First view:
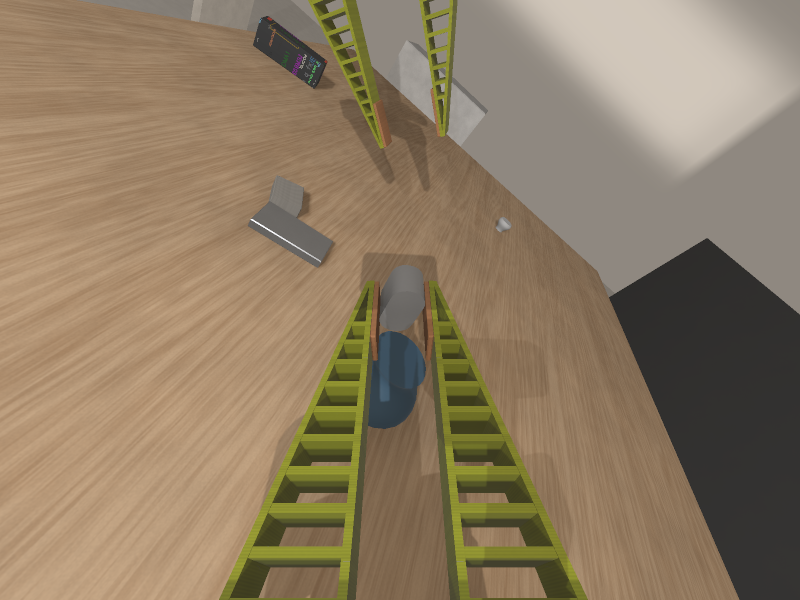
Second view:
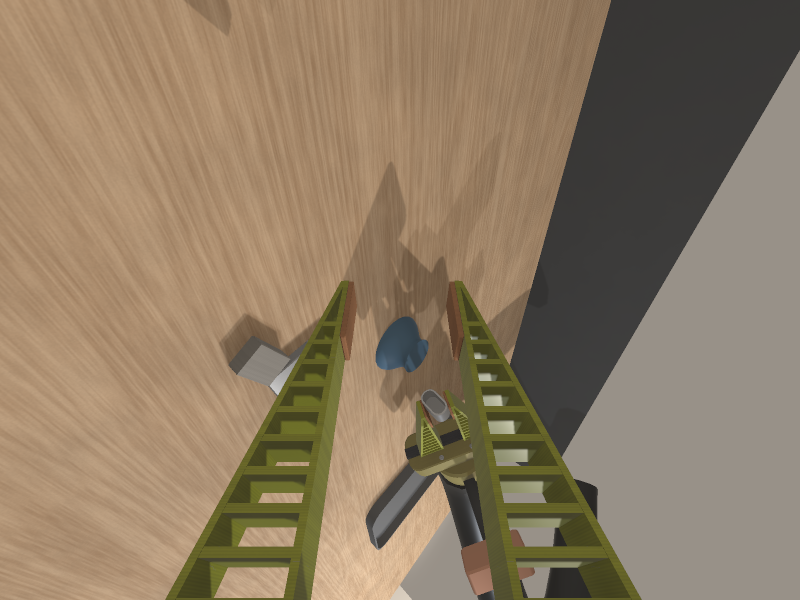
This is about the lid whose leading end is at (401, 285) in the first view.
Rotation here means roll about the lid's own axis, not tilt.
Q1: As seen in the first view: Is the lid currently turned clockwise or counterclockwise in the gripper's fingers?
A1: Clockwise
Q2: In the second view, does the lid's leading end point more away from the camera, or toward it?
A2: Toward
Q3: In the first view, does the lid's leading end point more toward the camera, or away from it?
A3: Away
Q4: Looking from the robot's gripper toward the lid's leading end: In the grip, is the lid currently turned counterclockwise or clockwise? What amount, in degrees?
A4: Clockwise, 24 degrees
